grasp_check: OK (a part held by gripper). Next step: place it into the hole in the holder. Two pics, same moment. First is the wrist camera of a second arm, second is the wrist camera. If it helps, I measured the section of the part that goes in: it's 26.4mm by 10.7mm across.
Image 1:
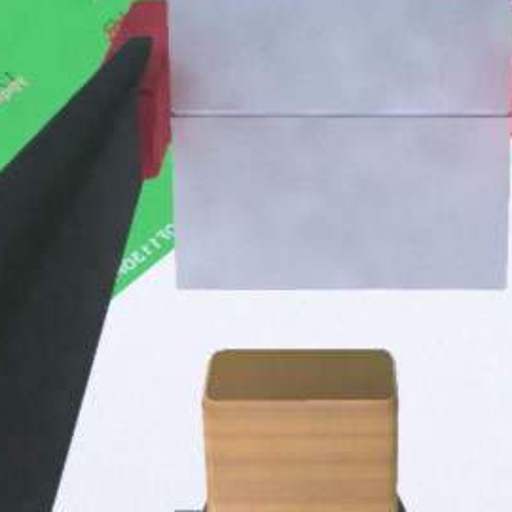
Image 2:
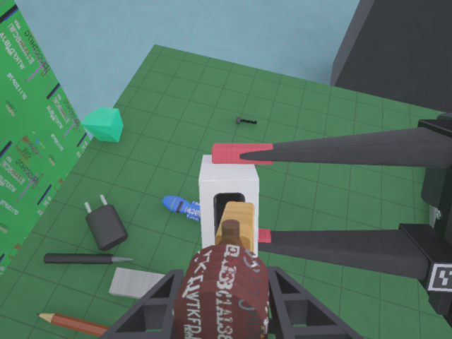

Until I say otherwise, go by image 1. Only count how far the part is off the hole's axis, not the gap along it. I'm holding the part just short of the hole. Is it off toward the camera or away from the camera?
It's off toward the camera.
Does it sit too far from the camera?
No.
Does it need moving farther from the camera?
Yes.
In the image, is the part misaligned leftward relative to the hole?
Yes
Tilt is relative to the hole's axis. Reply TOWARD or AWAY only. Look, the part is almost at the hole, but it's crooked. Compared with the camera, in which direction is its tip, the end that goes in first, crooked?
TOWARD
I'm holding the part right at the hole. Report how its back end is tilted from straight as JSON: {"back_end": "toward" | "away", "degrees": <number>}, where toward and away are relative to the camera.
{"back_end": "away", "degrees": 9.7}
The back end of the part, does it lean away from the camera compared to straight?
Yes
